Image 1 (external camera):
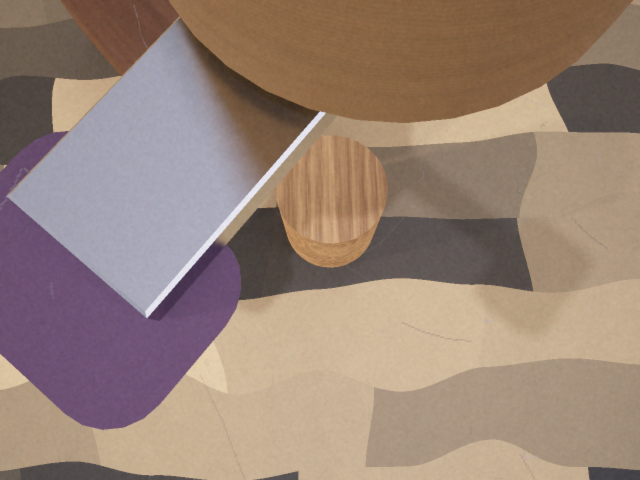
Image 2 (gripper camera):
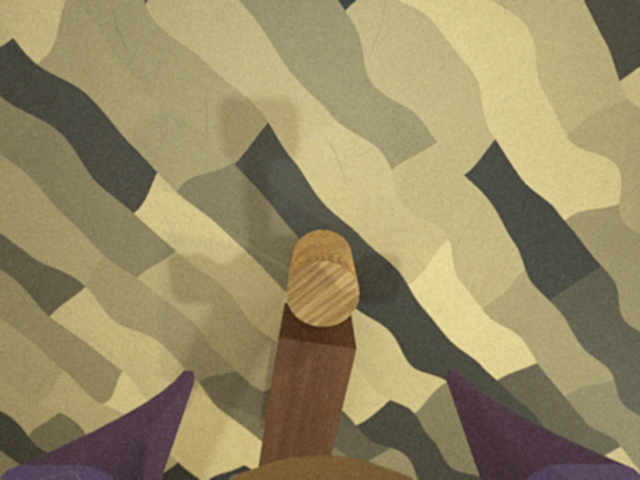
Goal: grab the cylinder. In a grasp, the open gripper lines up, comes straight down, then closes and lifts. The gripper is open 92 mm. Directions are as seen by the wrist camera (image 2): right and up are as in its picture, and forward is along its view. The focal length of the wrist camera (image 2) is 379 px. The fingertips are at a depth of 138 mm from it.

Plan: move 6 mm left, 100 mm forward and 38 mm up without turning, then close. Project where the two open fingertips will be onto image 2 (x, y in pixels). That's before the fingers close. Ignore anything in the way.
(238, 258) and (384, 258)

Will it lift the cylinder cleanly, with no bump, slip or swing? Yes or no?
Yes

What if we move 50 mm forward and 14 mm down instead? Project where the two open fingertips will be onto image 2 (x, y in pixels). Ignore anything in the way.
(227, 368) and (412, 367)

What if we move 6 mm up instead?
(194, 360) and (446, 360)
